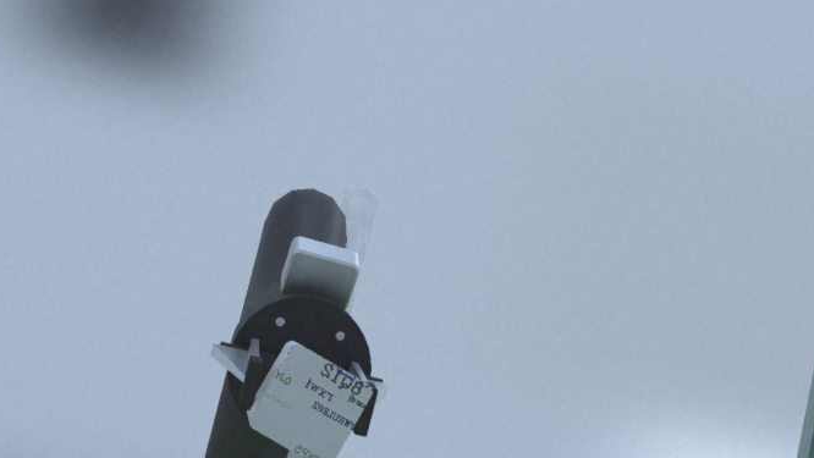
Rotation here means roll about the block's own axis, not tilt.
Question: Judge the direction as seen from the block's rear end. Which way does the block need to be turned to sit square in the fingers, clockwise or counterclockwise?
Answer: clockwise
